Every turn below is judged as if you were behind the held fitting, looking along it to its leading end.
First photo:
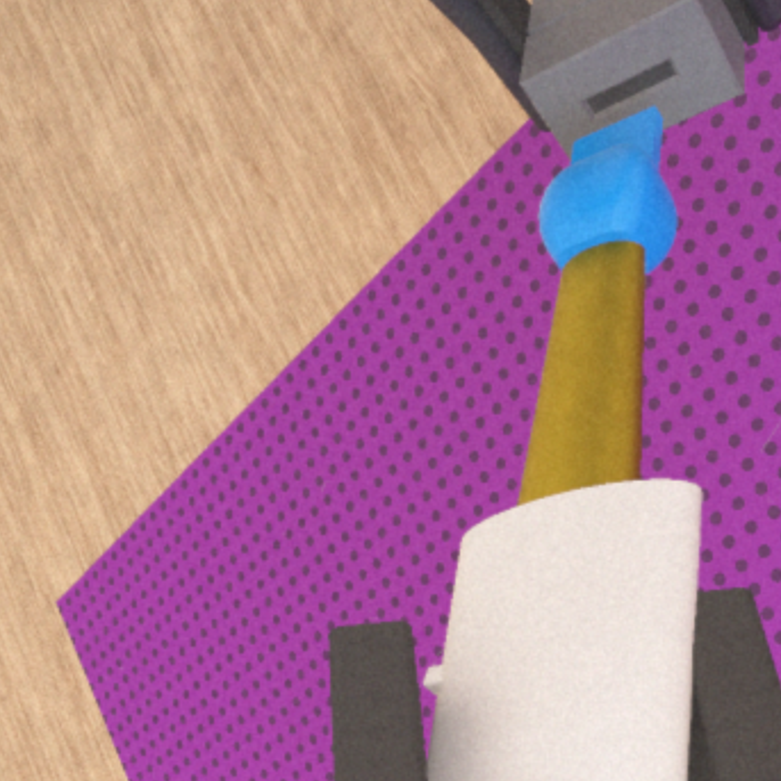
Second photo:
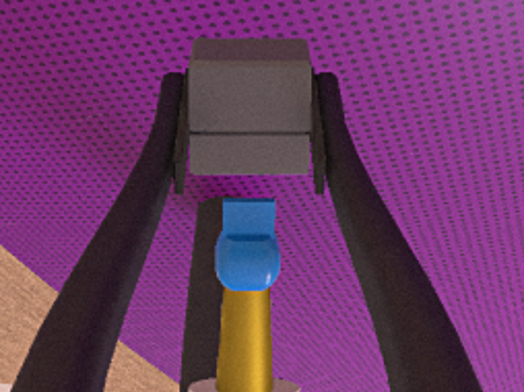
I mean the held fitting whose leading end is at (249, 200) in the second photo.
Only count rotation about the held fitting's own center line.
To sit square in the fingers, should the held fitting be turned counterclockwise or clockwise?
clockwise
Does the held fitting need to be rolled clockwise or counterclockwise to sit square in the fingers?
clockwise
